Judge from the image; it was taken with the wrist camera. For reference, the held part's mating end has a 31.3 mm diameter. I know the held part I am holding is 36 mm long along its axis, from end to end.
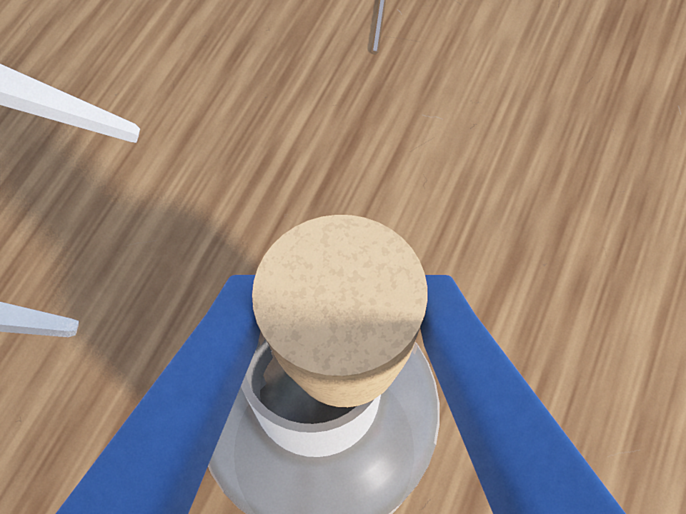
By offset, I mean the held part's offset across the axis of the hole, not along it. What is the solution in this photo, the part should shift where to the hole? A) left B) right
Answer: A

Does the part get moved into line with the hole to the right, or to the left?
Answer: left

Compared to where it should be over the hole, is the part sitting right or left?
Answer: right

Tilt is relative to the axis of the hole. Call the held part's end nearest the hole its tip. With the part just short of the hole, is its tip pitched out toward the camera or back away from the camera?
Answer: Out toward the camera

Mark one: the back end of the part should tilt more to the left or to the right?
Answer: right

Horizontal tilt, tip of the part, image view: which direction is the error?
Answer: Right
